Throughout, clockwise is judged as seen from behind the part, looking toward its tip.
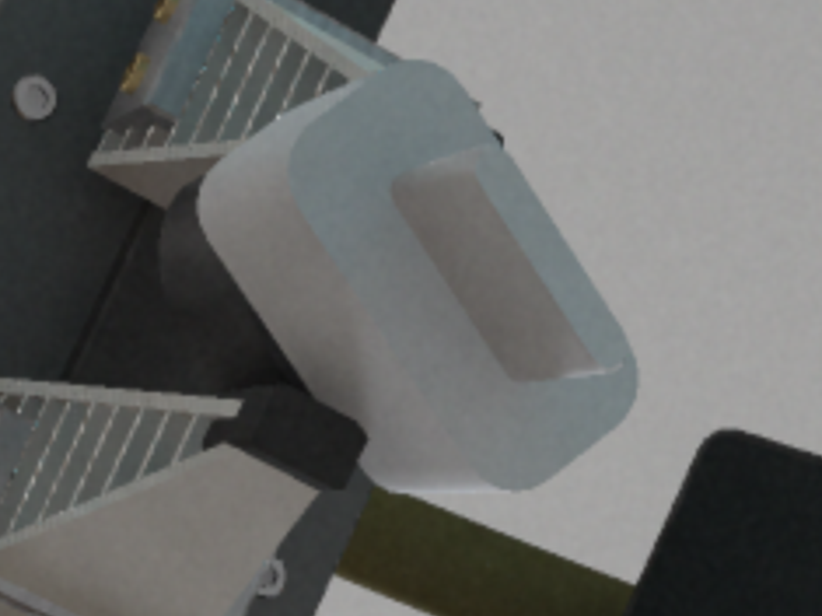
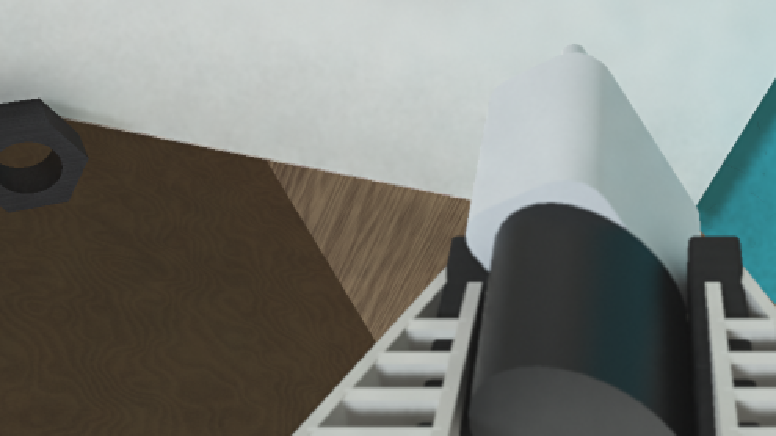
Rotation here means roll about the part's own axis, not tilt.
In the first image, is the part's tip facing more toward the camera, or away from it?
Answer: toward
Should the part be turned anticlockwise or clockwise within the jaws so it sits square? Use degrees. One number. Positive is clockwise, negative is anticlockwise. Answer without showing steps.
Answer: +28
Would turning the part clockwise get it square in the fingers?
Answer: yes
